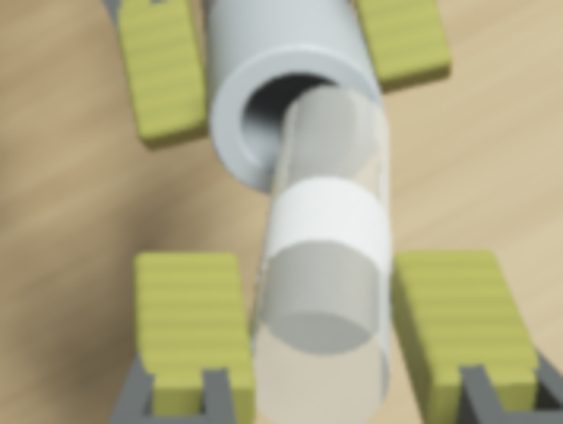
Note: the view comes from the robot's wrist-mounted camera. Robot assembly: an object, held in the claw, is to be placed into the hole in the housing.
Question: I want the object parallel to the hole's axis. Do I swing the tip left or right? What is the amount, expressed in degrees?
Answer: 7 degrees left
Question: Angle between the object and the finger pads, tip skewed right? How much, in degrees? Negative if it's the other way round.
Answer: 10
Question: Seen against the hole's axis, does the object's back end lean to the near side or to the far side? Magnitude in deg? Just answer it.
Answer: 6 degrees to the near side
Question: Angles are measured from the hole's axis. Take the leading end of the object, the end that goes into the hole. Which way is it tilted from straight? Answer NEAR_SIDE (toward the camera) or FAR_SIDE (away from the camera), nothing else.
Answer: FAR_SIDE
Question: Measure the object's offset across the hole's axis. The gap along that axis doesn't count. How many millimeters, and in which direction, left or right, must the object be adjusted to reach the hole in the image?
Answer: 4.3 mm, left
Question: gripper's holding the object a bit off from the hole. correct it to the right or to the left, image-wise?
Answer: to the left
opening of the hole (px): x=297, y=125
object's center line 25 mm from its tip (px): x=327, y=230
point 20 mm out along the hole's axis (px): x=313, y=211
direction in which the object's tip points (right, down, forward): [0.16, -0.39, 0.91]
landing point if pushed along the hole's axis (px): x=333, y=123
